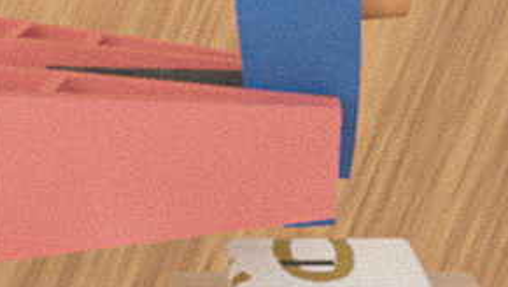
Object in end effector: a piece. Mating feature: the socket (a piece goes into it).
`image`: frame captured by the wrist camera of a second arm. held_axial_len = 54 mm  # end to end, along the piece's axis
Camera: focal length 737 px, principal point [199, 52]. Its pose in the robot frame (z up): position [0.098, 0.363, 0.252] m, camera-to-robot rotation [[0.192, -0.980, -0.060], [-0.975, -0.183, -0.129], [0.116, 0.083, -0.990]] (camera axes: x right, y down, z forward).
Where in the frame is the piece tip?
[309, 224]
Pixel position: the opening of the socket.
[307, 263]
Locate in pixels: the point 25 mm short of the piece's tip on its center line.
[298, 39]
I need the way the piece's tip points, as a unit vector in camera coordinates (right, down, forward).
[0.11, 0.90, 0.42]
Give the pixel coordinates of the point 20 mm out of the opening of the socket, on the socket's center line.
[313, 111]
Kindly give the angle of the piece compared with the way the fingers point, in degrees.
84.7 deg
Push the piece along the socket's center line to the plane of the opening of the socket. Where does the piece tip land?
[307, 263]
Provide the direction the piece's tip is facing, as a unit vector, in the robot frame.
[-0.89, -0.32, -0.32]
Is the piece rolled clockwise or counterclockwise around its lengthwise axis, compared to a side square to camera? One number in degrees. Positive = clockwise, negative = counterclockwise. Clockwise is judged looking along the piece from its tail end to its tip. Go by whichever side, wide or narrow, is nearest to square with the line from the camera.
-1.7
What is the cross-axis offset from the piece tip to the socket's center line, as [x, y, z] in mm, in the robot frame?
[0.0, 0.0, 0.0]
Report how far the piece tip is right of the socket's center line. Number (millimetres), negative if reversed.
0.0
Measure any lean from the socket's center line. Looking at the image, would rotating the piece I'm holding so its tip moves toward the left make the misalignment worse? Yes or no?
No
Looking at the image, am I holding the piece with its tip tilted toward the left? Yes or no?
No
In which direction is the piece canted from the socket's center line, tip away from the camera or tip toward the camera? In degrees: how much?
Away, 10.9 deg
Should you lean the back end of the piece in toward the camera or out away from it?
away
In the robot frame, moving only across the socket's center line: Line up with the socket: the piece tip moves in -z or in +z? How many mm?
0.0 mm
